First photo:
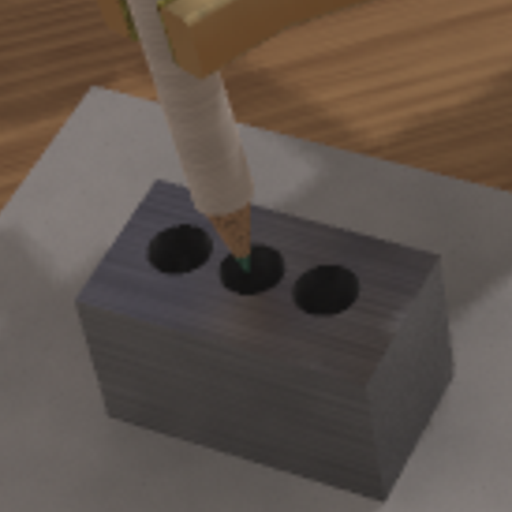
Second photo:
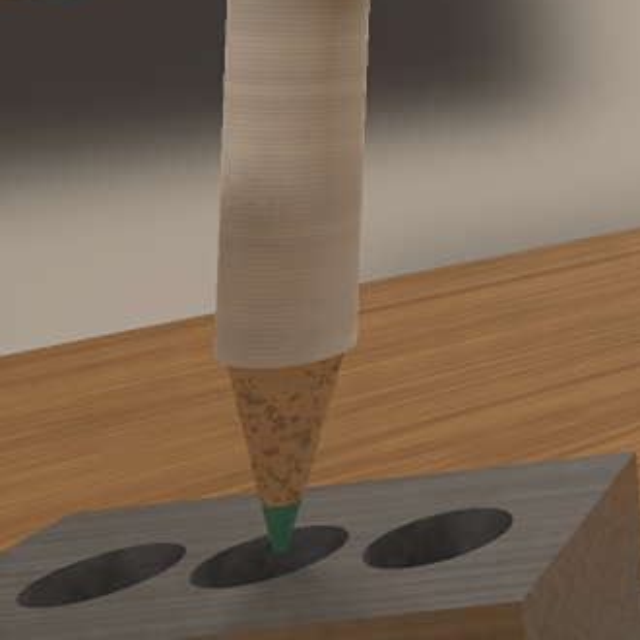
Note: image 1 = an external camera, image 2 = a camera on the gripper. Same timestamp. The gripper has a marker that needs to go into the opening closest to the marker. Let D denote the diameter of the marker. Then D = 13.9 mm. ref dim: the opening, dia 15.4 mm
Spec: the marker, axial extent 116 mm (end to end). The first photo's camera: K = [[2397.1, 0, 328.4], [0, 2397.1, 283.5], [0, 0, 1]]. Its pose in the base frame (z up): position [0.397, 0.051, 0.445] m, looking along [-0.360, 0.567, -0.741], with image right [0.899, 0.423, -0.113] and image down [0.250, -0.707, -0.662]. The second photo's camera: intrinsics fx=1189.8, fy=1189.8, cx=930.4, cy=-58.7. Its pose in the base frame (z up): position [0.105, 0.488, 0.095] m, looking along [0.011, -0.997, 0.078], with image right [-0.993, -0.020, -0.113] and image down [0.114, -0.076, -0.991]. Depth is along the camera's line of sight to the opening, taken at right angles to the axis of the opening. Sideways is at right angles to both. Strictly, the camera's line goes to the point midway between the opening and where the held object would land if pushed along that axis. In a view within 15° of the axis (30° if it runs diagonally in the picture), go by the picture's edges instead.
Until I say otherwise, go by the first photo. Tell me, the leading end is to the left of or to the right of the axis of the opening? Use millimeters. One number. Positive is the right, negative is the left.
-0.9
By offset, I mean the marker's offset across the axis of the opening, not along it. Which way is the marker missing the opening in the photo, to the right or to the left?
It's missing it to the left.
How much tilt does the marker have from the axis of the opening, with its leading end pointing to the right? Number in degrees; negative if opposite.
4.6
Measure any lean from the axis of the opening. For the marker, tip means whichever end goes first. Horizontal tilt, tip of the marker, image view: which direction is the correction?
Left
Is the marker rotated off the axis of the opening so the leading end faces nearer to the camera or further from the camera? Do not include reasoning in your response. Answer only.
Nearer
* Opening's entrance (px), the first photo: (252, 269)
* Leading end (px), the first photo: (248, 270)
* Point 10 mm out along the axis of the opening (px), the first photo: (245, 239)
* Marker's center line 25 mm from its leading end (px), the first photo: (221, 185)
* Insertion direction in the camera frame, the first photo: [0.11, 0.66, 0.74]
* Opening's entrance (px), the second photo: (271, 555)
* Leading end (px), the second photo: (280, 549)
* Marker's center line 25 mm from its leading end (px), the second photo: (288, 322)
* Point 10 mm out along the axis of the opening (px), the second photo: (264, 461)
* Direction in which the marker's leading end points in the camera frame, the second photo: [-0.03, 1.00, -0.01]
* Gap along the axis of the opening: 0.3 mm
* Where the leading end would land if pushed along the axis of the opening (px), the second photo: (280, 551)
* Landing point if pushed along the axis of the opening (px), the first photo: (248, 271)
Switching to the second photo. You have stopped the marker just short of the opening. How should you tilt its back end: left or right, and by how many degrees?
Left, 5.2°
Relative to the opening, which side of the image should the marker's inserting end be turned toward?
Right
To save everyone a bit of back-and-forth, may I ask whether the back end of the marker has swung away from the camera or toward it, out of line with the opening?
Toward
